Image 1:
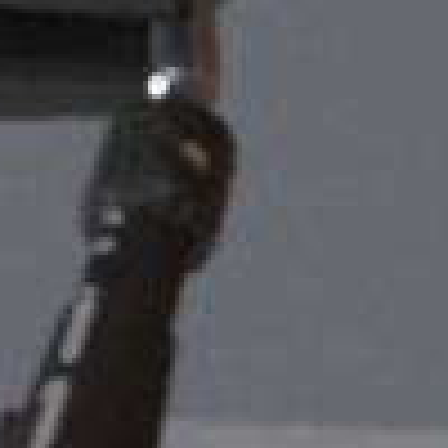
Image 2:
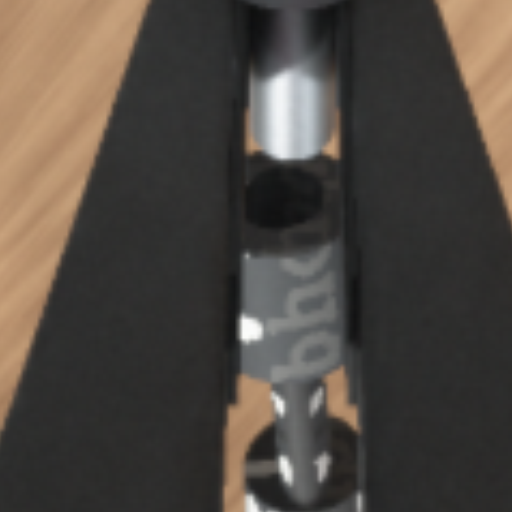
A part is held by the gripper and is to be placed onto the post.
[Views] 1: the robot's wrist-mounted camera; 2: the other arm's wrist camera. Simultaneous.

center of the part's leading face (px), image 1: (171, 144)
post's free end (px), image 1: (185, 97)
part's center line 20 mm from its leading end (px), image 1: (129, 291)
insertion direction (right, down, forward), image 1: [0.07, -0.61, 0.79]
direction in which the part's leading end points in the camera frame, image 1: [0.26, -0.53, 0.81]
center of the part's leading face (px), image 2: (280, 197)
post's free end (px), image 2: (292, 132)
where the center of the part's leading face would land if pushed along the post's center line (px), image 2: (280, 147)
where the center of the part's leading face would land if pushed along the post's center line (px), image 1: (171, 104)
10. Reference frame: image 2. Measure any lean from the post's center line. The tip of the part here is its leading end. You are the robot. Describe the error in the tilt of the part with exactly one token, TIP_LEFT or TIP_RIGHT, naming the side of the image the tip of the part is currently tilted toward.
TIP_LEFT
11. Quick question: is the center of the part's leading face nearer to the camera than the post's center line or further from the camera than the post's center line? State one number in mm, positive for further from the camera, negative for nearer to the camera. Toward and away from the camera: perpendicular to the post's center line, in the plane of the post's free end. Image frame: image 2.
-1.4
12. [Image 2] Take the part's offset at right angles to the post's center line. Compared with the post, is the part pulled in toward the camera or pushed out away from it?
Pulled in
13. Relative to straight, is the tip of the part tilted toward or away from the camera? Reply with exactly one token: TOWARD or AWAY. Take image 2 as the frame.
AWAY
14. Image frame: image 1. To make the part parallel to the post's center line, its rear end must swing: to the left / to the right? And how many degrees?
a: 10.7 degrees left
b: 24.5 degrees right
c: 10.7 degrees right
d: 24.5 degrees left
c
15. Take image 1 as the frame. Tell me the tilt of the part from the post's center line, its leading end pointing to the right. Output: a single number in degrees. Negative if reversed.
10.7
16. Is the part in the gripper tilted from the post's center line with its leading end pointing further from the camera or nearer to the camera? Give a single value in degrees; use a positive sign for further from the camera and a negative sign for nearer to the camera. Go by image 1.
5.2
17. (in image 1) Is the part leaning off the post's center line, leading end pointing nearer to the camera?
no
